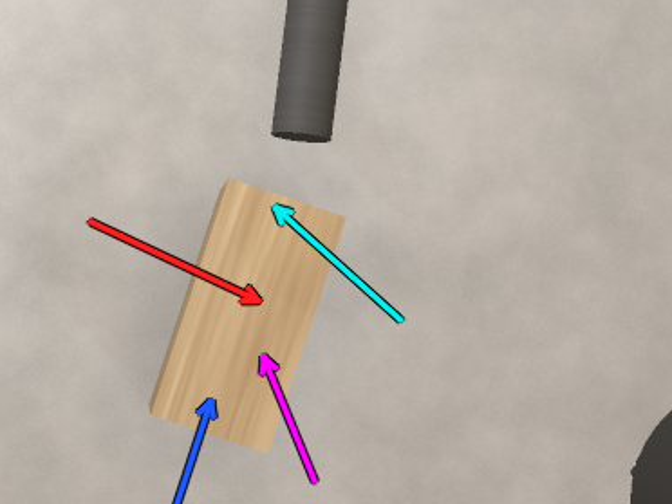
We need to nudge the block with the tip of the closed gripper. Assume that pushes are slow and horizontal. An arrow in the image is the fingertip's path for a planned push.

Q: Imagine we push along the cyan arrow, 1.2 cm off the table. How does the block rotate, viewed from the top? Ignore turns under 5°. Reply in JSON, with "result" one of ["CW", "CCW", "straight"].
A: {"result": "CCW"}
